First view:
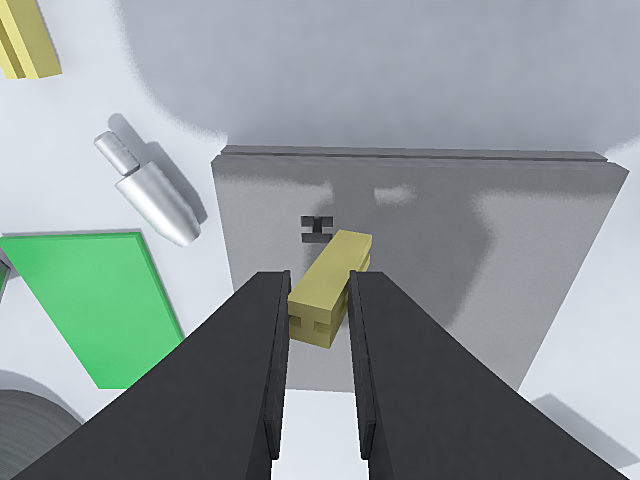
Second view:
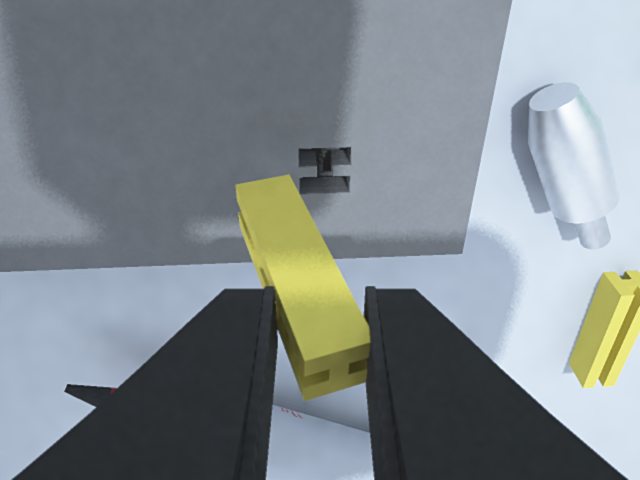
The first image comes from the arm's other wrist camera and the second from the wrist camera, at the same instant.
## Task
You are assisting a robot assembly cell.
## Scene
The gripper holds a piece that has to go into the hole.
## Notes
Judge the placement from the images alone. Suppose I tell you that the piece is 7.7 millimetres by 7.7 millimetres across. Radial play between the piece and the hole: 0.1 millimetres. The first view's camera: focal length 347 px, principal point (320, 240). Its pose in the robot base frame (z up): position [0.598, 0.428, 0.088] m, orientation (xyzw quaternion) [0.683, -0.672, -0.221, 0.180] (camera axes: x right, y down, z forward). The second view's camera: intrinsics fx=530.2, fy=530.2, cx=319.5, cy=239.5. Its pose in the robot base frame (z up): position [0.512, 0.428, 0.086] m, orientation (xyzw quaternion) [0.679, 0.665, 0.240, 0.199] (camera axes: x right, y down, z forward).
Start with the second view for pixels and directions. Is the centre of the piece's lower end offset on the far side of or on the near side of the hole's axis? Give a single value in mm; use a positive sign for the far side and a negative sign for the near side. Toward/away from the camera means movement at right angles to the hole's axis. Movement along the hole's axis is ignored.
0.2
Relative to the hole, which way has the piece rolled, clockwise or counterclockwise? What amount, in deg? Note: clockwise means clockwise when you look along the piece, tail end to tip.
0°
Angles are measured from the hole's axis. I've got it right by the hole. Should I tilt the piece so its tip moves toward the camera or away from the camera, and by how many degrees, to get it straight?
Tip away from the camera, 8°
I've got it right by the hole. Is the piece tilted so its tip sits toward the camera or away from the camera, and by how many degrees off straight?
Tip toward the camera, 8°
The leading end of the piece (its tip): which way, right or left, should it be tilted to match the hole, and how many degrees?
Right, 16°
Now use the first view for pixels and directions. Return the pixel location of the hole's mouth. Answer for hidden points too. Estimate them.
(317, 230)
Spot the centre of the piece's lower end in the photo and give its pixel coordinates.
(354, 247)
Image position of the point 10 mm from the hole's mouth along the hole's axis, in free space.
(314, 252)
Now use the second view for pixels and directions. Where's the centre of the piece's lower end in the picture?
(263, 201)
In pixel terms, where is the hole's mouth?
(324, 171)
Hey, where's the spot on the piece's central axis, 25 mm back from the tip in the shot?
(323, 335)
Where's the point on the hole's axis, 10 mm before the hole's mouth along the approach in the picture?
(329, 205)
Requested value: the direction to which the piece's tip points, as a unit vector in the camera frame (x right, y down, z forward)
[-0.34, -0.65, 0.68]
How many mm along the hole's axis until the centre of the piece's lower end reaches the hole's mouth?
7.6 mm
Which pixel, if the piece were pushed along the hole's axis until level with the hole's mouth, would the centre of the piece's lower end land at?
(265, 175)
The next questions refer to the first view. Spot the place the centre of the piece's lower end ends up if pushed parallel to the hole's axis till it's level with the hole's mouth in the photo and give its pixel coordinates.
(353, 230)
